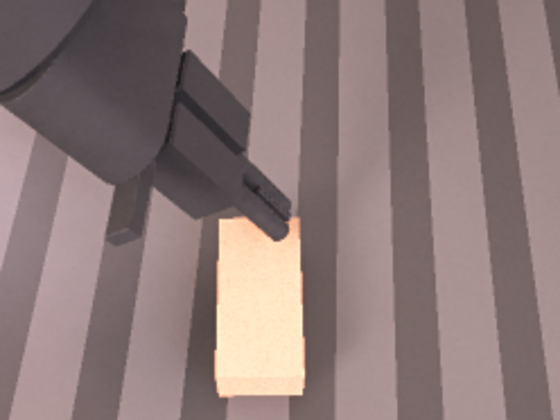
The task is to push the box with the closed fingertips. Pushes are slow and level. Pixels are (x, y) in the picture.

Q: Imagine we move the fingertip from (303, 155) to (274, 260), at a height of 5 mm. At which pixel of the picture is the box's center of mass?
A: (259, 304)

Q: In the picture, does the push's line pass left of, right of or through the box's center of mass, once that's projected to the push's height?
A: Through it

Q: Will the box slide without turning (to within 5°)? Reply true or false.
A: true
